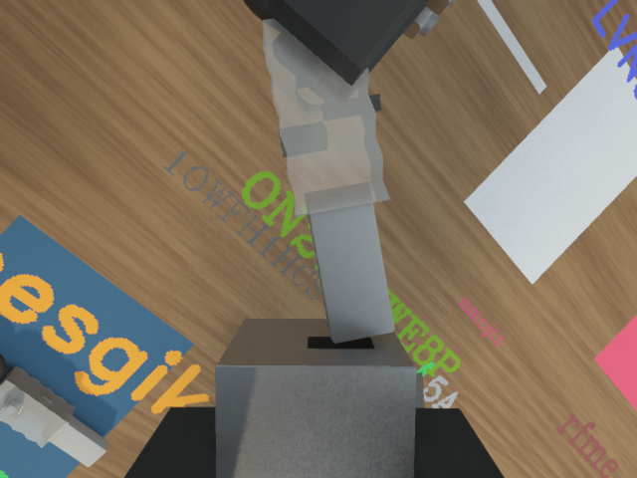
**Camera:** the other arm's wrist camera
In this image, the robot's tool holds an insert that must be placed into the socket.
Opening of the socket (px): (340, 342)
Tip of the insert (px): (361, 332)
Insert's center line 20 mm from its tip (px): (337, 201)
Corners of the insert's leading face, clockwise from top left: (330, 333), (386, 322), (393, 331), (334, 343)
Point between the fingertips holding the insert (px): (309, 62)
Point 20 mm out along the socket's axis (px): (341, 206)
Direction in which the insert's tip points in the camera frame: [0.18, 0.98, 0.08]
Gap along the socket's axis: 1.0 mm
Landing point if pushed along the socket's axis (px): (361, 339)
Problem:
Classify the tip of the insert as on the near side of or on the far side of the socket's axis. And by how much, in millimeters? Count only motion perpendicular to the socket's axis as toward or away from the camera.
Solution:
Far side, 1.9 mm
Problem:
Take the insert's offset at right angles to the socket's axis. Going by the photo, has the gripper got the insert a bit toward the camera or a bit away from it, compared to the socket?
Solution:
A bit away from the camera, 1.9 mm.
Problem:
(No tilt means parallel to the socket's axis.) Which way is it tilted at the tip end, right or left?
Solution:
right
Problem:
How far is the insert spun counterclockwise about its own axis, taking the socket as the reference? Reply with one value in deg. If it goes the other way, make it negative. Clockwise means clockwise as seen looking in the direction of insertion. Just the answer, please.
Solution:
3
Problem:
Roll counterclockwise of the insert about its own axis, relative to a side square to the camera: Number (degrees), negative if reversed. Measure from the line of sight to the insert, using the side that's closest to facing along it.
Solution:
6
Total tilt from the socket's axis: 11 degrees
